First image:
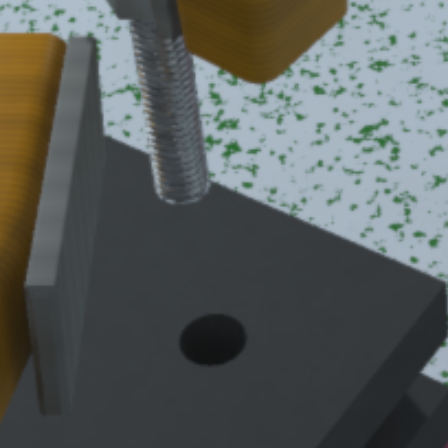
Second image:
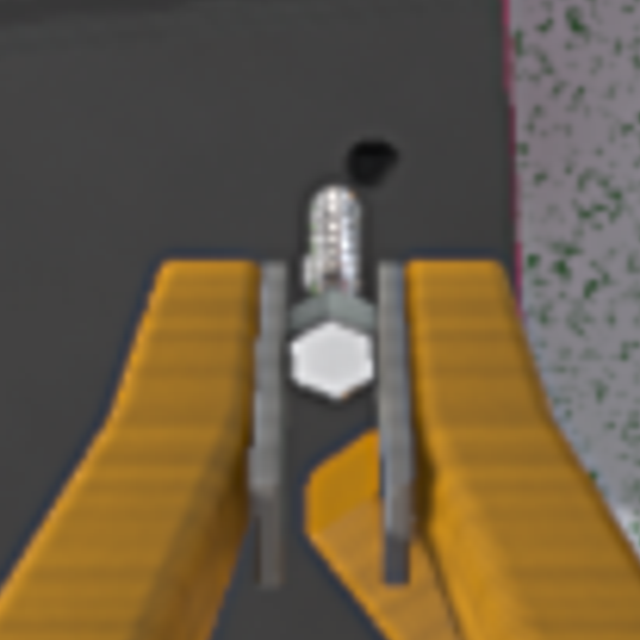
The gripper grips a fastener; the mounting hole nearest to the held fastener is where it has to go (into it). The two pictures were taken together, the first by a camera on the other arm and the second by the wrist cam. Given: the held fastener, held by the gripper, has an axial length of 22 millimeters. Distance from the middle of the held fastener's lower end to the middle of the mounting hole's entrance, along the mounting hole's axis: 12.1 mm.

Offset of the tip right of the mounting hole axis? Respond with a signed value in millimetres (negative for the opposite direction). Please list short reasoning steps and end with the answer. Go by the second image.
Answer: Tip at (335, 209), mounting hole at (373, 164)
Gap along the axis ≈ 12.1 mm
Pushed straight in, it lands at (335, 138)
Its miss has a component of 37.3 px left
Scale that way ≈ 11.4 px/mm
Offset = 37.3 / 11.4 = 3.3 mm
Answer: -3.3
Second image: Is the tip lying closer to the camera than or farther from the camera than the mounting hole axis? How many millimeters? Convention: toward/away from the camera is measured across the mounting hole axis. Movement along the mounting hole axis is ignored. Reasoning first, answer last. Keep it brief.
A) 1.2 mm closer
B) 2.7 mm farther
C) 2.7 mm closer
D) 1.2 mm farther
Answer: The second image: tip at (335, 209), mounting hole at (373, 164)
The first image: tip at (183, 187), mounting hole at (213, 339)
Let g be the gap along the axis, d the offset away from the second image's camera, and s the offset to the right in the second image
s ≈ -3.3 mm
In the second image it looks 3.5 mm out along the axis: 0.49 g + 0.87 d + 0.02 s = 3.5
In the first image it looks 11.1 mm out along the axis: 0.65 g - 0.51 d - 0.56 s = 11.1
Solving: g = 12.1 mm, d = -2.7 mm
Answer: C
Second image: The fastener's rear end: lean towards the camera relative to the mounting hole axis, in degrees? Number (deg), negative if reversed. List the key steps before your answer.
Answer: Tip at (335, 209)
20 mm back along its center line: (333, 345)
If it were straight, that would be at (335, 352)
The difference has a component of 6.8 px closer to the camera
At about 11.35 px/mm, that's 6.8 / 11.35 = 0.6 mm
Its rear end leans asin(0.6 / 20) = 2° that way, so its tip points farther from the camera
Answer: 2
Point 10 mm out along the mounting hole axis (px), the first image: (197, 248)
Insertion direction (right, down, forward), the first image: [0.08, 0.72, 0.69]
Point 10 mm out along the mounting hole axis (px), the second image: (375, 223)
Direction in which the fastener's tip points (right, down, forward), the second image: [0.01, -0.56, 0.83]
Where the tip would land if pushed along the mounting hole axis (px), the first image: (202, 298)
